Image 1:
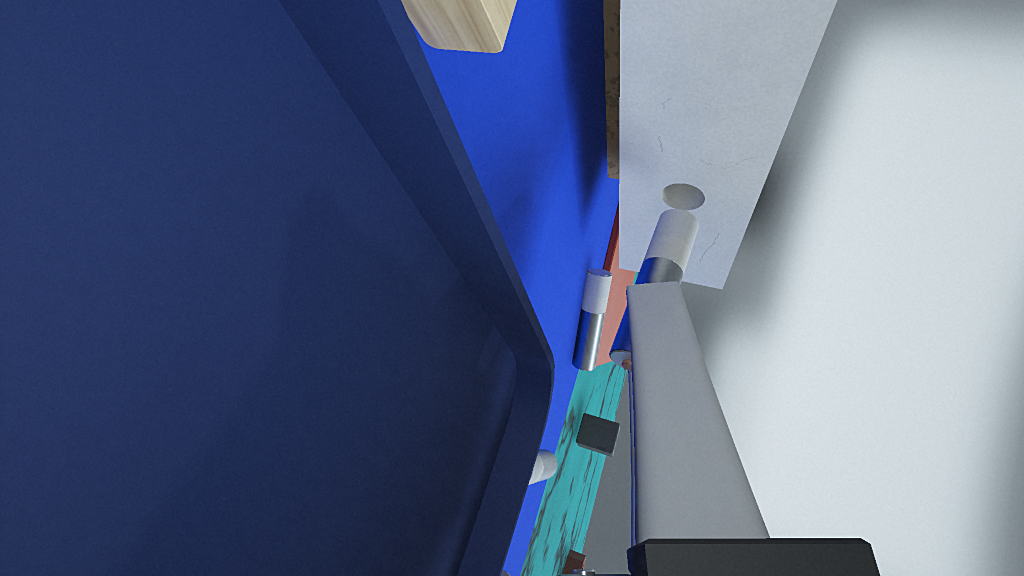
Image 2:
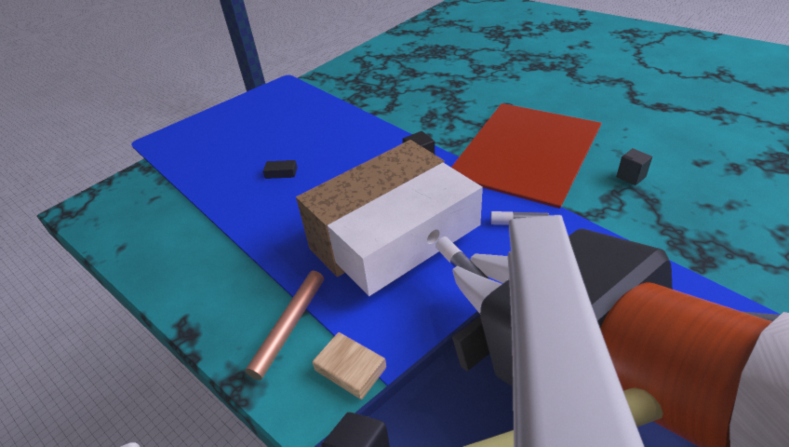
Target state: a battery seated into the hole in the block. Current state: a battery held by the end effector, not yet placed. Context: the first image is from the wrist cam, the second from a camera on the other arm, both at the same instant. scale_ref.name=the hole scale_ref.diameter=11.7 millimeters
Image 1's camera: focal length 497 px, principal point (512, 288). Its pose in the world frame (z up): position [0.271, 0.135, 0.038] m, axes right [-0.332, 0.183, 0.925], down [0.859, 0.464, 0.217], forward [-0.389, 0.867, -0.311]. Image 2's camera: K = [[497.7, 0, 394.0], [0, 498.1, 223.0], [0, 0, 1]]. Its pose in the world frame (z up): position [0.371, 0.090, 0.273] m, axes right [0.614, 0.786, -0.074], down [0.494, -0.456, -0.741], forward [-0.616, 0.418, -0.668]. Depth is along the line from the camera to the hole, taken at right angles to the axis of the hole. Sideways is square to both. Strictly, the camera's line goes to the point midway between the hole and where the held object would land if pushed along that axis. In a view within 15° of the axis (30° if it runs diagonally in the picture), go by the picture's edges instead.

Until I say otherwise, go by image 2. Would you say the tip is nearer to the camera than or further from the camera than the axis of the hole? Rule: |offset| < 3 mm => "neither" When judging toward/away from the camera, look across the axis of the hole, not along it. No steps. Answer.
neither

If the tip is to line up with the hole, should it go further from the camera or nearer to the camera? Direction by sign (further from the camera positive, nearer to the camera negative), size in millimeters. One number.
0.6

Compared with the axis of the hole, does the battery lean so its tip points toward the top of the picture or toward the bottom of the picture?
Up

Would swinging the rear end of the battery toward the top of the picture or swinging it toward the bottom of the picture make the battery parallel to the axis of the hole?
Up
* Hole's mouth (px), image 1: (682, 197)
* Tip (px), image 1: (679, 221)
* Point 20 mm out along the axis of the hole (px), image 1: (667, 257)
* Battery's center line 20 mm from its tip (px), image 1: (658, 280)
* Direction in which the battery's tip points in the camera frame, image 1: [0.40, -0.80, 0.44]
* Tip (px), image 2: (441, 242)
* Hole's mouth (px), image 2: (433, 236)
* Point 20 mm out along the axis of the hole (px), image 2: (453, 252)
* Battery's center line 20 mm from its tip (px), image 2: (459, 260)
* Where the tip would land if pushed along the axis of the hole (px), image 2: (433, 236)
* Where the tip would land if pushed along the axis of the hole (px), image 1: (685, 197)

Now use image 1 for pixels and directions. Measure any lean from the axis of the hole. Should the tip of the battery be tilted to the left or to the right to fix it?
The tip should be tilted to the left.

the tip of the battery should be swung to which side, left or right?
left
